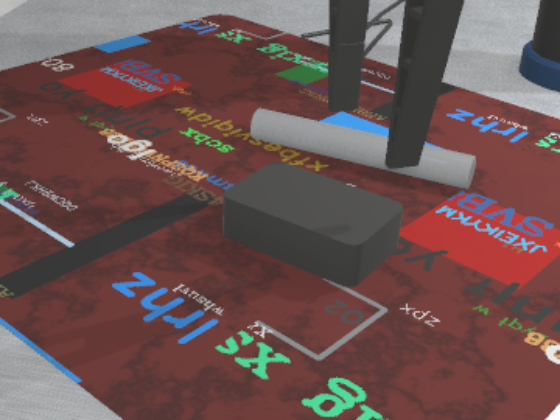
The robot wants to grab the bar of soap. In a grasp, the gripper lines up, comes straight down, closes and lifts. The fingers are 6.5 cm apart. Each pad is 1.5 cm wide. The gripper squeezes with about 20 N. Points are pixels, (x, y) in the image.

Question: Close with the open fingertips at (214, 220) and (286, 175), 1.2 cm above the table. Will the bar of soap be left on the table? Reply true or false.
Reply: false
